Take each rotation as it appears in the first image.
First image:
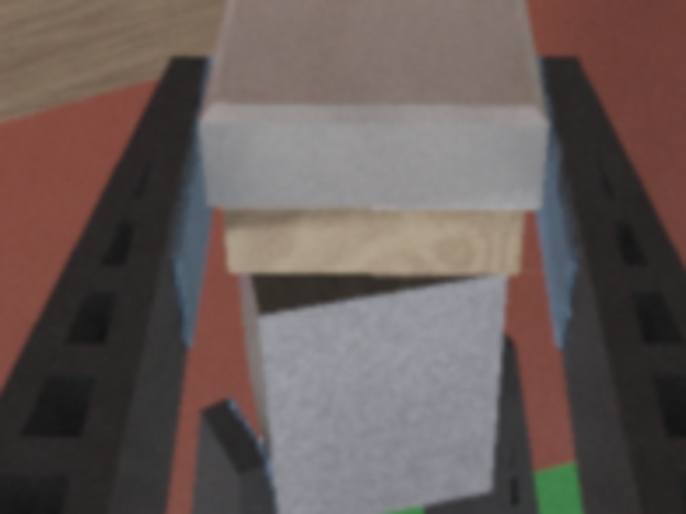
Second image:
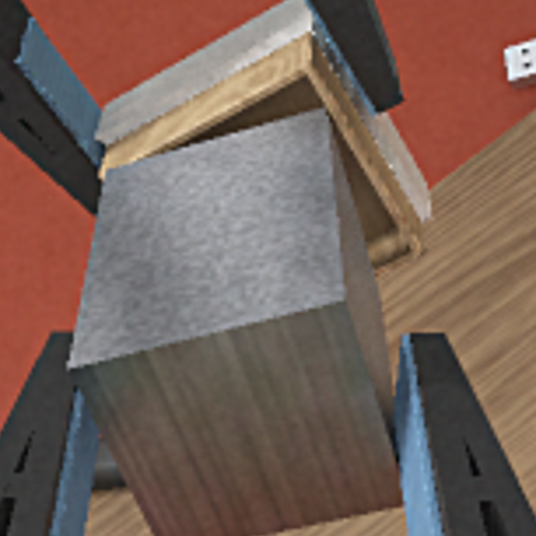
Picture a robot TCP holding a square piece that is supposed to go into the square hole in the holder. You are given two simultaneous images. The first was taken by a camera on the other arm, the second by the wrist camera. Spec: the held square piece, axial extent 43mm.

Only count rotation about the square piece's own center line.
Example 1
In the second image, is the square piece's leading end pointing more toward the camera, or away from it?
away
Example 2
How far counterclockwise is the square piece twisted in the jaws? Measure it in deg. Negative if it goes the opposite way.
-17
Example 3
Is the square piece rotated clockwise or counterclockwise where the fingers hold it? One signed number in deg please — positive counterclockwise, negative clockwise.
-17
